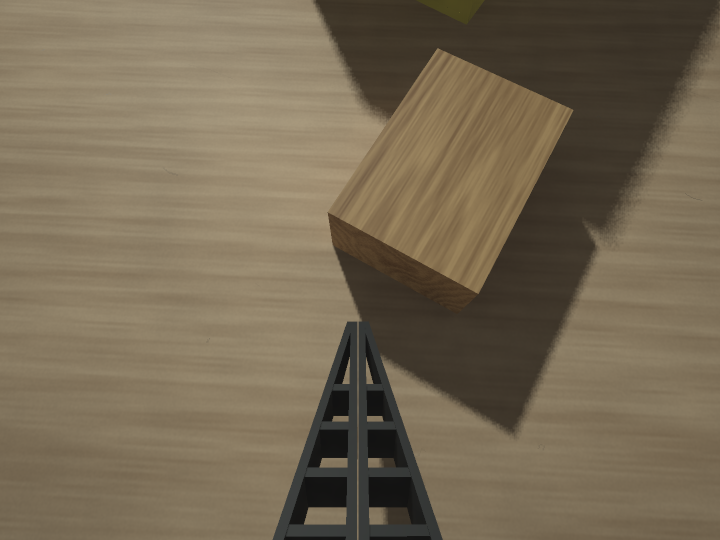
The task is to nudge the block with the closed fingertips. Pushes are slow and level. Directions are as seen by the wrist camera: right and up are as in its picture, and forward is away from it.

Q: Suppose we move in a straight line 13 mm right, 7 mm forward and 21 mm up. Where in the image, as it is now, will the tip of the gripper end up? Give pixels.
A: (409, 240)

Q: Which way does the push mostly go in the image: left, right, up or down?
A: up

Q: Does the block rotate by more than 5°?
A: No.

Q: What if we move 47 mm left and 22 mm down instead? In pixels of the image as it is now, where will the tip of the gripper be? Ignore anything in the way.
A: (155, 426)
